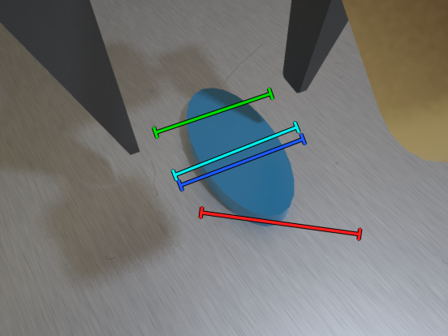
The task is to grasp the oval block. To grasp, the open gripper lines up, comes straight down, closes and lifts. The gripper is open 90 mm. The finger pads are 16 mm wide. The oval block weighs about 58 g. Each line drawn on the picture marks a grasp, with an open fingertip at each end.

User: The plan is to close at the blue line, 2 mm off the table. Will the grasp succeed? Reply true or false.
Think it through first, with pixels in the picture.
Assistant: Open fingertips: (180, 185) and (302, 139)
Way in: clear.
The fingers overlap it by 12 mm from their tips.
Width at the pads: 52 mm
Once gripped, the pads press on it head-on.
Weight: about 58 g
Center of mass: (236, 150), 7 mm horizontally from the middle of where it's gripped
The pads can hold that.
Answer: true
